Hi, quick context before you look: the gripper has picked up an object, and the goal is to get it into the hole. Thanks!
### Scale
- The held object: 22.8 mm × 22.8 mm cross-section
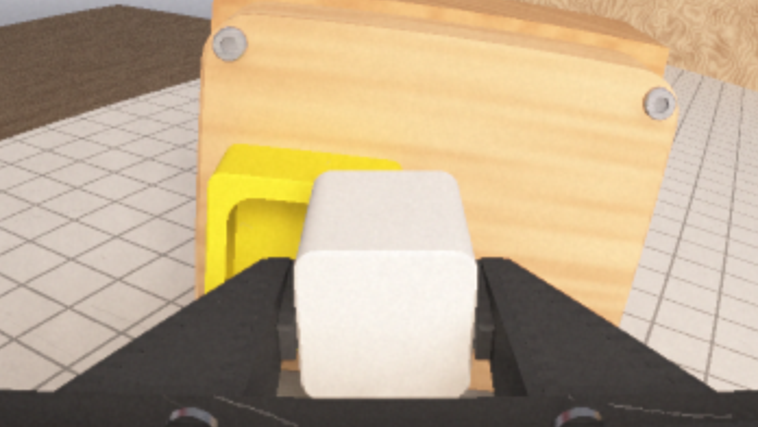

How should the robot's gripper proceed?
Roll the object 7° clockwise, as seen from its back end. Shift the object 14 mm to the left and 13 mm away from the viewer. Then push it straight in.

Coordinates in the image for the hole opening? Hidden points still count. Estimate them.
(298, 271)

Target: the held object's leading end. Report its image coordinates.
(385, 236)

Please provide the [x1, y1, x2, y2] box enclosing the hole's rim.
[223, 194, 382, 342]

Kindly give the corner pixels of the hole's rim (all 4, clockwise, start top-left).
(228, 194), (382, 211), (364, 342), (223, 326)

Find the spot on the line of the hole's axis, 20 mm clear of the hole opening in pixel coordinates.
(286, 331)

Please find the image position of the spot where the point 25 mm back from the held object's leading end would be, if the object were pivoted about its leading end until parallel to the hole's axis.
(385, 316)

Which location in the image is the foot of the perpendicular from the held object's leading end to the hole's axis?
(294, 294)

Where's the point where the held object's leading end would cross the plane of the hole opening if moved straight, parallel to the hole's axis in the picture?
(385, 216)

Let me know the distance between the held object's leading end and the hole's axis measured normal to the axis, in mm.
19 mm
